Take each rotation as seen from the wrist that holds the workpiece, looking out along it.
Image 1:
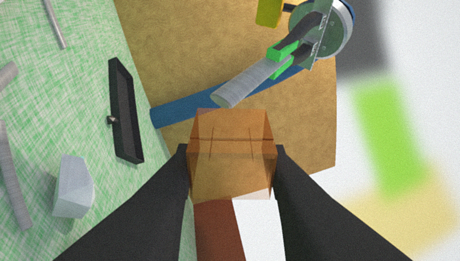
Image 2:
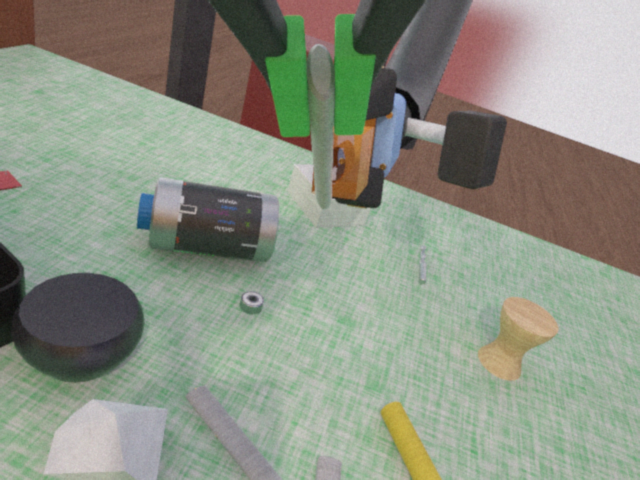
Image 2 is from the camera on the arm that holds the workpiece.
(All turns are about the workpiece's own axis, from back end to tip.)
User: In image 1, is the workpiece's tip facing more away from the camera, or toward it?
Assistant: Toward

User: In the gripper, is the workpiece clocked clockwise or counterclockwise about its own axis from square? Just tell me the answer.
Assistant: Counterclockwise
